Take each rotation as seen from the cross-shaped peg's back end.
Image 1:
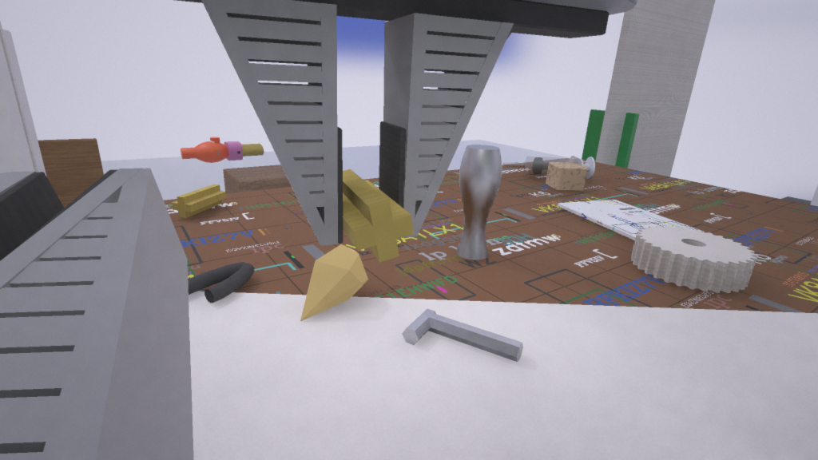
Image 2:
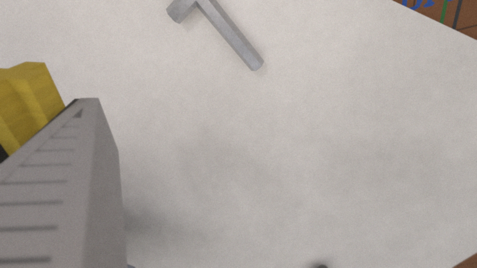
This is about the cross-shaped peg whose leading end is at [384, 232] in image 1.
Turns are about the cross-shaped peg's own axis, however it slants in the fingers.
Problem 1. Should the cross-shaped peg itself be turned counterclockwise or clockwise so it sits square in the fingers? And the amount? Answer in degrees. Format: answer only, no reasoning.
counterclockwise, 12 deg
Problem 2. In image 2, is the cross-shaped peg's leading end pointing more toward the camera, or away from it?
away
